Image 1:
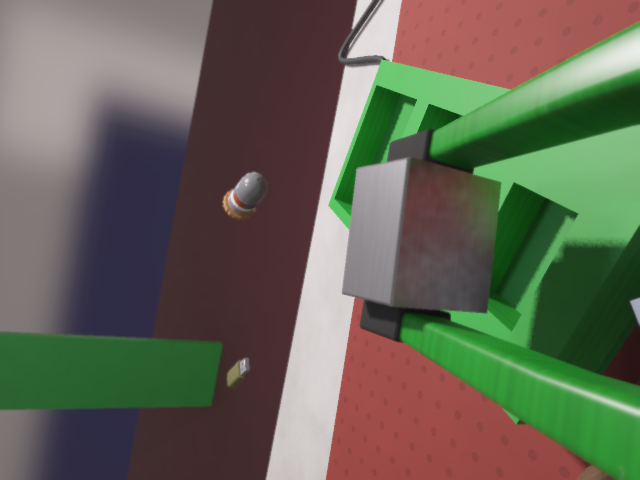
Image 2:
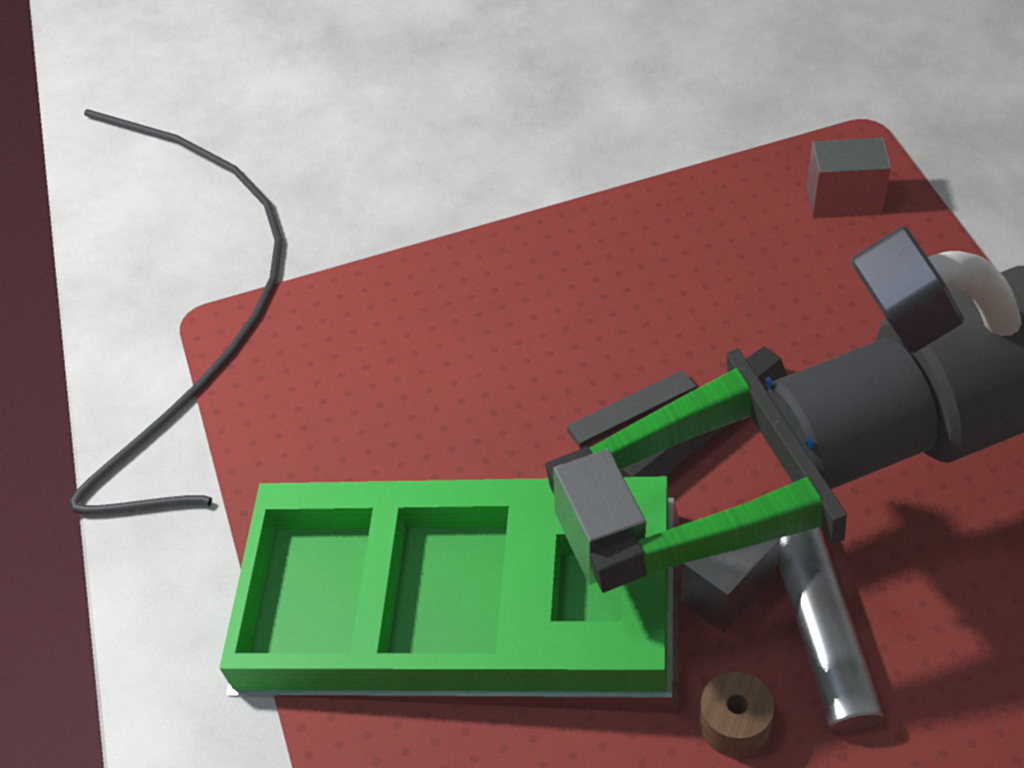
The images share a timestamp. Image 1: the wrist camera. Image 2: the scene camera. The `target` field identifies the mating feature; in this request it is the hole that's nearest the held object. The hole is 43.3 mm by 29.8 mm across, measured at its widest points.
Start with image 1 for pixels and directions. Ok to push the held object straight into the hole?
No. Tilt the held object's tail end 2 degrees up in the image and 5 degrees farther from the camera, pivoting on its leading end. Roll it 25 degrees clockwise, as seen from its tail end. Move the held object 7 mm farther from the camera. Then guide it straight in.
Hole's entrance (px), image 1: (512, 254)
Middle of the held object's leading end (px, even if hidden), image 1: (464, 246)
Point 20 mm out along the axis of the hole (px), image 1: (467, 243)
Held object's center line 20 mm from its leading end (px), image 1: (413, 237)
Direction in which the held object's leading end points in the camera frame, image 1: [0.87, 0.13, 0.48]
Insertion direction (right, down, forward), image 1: [0.90, 0.18, 0.40]
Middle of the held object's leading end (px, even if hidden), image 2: (598, 539)
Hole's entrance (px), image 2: (587, 576)
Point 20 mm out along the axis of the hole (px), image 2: (583, 551)
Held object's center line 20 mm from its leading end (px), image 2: (598, 513)
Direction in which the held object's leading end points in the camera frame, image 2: [0.04, 0.61, 0.79]
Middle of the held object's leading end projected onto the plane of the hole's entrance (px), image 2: (604, 574)
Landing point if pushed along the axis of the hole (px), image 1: (528, 260)

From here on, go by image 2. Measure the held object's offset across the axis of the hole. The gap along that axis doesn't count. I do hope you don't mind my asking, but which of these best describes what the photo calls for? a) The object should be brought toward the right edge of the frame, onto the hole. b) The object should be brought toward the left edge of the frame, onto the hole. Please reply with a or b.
b
